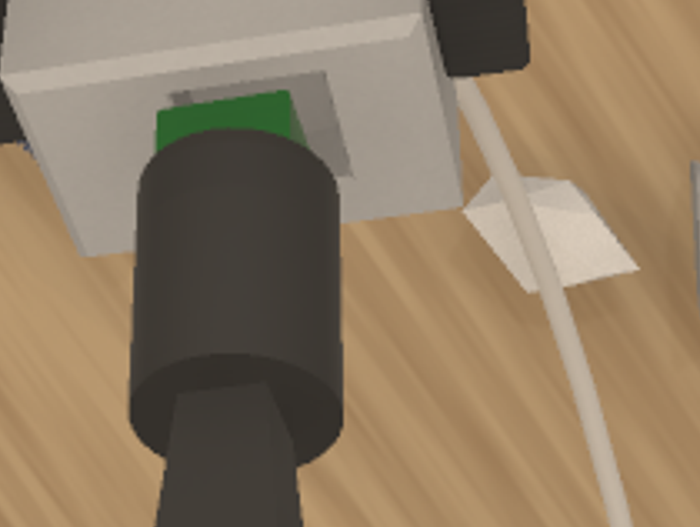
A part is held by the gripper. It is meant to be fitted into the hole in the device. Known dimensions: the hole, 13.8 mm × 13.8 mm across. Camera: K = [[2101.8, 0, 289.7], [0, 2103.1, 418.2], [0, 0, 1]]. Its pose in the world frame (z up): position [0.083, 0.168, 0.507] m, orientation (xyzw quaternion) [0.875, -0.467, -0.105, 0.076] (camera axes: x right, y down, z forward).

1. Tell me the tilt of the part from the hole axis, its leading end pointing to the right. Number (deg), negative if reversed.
-1
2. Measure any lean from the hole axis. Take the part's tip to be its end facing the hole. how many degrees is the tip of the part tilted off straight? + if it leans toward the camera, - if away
+4°
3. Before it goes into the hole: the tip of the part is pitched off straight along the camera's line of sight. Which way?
Toward the lens
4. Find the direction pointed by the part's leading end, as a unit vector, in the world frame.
[0.54, 0.45, -0.71]
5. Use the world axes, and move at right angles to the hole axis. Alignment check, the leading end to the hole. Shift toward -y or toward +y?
-y
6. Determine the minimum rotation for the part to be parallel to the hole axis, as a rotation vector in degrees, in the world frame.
[-2, 3, 0]
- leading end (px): (239, 139)
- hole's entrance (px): (262, 137)
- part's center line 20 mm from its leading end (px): (237, 321)
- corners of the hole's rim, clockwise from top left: (169, 95), (321, 73), (350, 177), (206, 197)
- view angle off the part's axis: 50°
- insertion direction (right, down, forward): [0.01, -0.81, 0.58]
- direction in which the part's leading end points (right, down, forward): [0.00, -0.85, 0.53]
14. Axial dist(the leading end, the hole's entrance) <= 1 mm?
yes
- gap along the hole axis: 0.5 mm
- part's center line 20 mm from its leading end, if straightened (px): (234, 312)
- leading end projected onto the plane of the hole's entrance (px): (239, 135)
